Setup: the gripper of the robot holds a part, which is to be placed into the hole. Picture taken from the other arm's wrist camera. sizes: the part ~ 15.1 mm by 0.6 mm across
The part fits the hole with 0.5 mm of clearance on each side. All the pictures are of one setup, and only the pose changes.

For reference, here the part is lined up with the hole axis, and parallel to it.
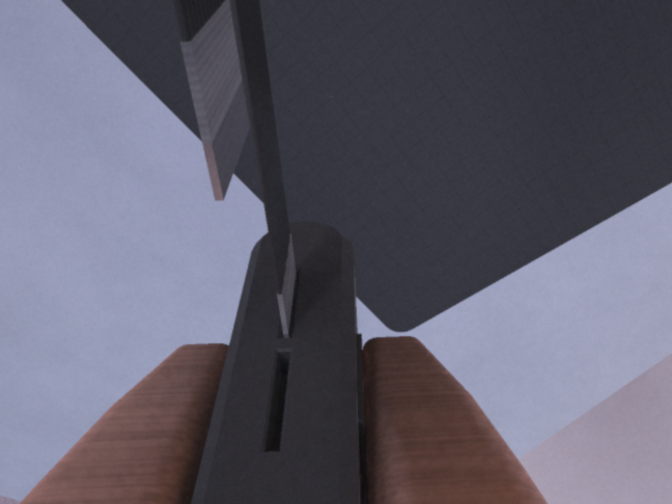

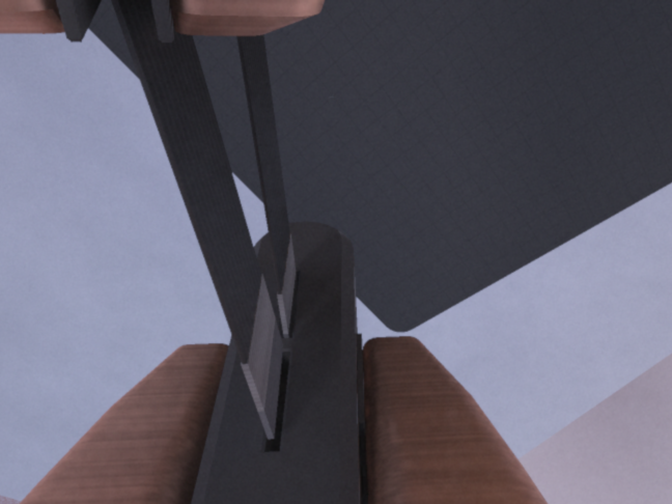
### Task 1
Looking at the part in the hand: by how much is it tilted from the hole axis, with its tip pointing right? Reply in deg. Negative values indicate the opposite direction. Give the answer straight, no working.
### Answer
+5
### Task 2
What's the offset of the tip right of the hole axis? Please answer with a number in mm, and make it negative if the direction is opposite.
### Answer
-0.1
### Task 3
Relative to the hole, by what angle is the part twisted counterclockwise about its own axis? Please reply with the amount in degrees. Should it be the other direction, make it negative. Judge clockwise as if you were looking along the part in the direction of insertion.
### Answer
+1

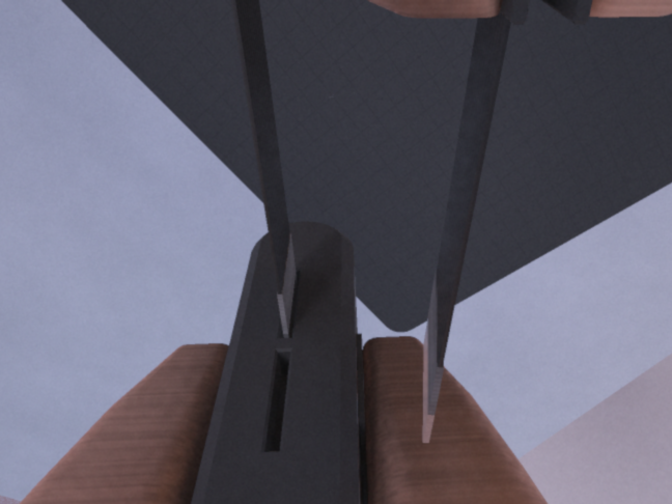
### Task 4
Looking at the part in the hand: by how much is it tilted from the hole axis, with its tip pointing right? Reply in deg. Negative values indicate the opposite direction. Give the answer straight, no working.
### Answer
-5
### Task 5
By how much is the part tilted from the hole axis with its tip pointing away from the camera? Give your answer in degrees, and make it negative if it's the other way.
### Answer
+2
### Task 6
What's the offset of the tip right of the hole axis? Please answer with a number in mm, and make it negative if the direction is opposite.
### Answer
+16.2
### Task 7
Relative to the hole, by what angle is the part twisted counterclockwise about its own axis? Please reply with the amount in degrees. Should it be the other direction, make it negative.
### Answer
-6

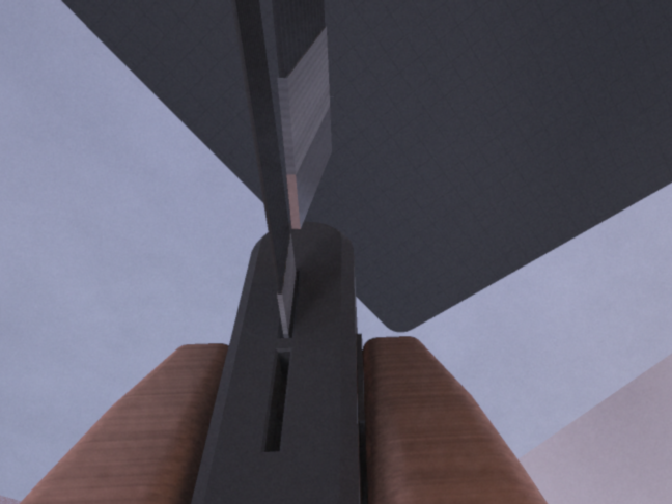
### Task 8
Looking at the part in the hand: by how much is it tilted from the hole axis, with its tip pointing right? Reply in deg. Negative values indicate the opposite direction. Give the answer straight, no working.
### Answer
-2
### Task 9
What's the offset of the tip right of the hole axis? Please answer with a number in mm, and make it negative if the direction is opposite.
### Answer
+6.1
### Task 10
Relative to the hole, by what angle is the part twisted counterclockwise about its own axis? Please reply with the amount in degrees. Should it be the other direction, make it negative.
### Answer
-8

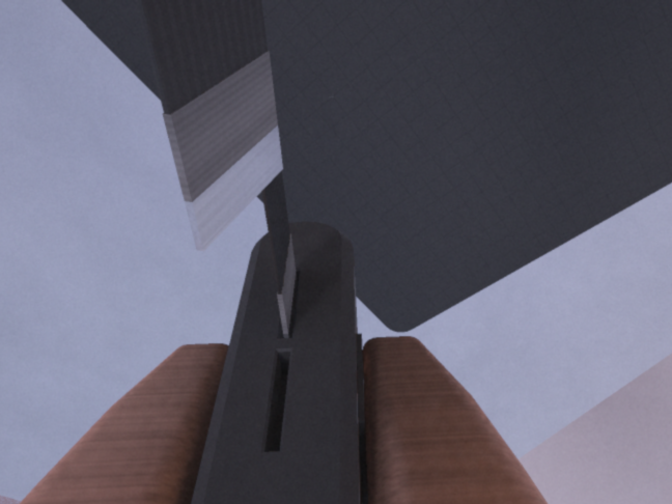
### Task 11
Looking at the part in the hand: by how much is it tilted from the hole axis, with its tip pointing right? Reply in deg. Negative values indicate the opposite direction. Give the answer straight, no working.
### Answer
-1
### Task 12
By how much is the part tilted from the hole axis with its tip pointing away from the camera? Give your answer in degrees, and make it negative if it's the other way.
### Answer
+2
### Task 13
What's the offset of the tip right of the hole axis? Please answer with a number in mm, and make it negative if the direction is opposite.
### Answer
+0.1
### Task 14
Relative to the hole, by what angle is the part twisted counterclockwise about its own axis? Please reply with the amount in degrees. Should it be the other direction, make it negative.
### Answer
-19

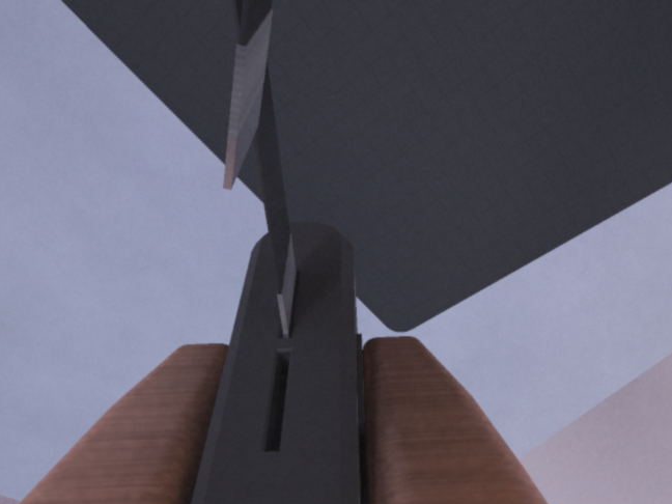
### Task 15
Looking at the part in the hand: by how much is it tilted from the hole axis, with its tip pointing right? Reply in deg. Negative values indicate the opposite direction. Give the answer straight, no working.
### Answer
-16
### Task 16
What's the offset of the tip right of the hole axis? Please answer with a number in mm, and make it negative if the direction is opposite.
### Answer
+0.8
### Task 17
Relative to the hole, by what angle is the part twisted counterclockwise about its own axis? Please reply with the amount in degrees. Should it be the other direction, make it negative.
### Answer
-1

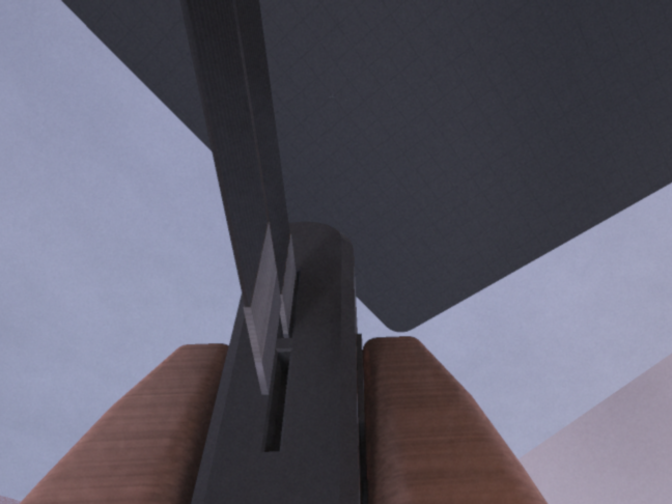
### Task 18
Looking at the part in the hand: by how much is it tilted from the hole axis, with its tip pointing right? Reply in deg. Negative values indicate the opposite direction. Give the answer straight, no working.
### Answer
0
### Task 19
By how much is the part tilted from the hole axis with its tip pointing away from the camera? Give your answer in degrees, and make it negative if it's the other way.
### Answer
0
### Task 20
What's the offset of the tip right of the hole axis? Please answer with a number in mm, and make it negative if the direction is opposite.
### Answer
+0.4
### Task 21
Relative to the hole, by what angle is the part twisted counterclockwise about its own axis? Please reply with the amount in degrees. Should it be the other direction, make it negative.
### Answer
0

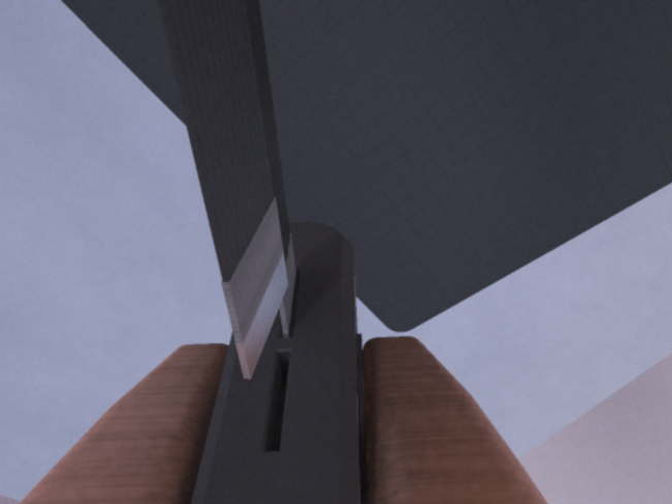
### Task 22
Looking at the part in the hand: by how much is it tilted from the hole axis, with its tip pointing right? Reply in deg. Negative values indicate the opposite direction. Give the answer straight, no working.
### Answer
0
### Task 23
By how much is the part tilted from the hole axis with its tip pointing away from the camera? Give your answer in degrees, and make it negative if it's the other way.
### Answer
0
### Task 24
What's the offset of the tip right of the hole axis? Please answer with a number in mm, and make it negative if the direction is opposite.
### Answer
+0.2
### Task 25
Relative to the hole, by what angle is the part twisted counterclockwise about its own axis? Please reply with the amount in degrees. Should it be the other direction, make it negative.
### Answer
-8
